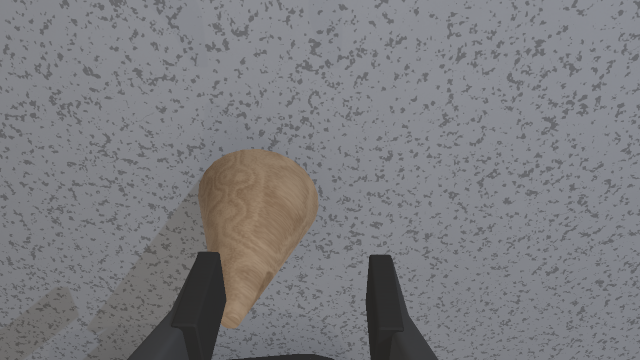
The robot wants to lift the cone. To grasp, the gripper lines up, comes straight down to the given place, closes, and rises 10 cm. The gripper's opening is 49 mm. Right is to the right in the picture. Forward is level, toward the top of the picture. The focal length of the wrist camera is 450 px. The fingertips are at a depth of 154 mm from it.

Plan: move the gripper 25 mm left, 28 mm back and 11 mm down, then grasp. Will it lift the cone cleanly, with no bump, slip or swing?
Yes.

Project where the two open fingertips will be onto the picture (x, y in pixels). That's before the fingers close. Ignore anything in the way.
(173, 309) and (297, 312)

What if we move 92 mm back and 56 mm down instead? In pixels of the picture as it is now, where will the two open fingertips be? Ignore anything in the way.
(262, 328) and (350, 329)

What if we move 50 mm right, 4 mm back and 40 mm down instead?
(361, 218) and (478, 220)

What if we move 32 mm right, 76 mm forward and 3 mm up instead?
(317, 61) and (515, 63)

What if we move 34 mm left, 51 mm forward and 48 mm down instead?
(144, 84) and (275, 86)
